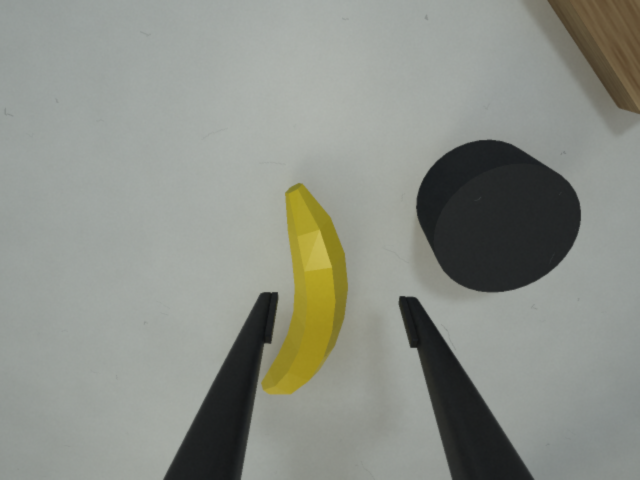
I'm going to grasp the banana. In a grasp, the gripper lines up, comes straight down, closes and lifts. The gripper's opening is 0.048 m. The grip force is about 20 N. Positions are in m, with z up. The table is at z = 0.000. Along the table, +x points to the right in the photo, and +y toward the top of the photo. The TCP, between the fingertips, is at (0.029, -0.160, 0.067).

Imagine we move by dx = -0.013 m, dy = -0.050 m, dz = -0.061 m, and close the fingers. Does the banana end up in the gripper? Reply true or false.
true

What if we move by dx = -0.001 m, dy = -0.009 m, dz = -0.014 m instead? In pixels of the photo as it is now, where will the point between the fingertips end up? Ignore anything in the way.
(334, 296)
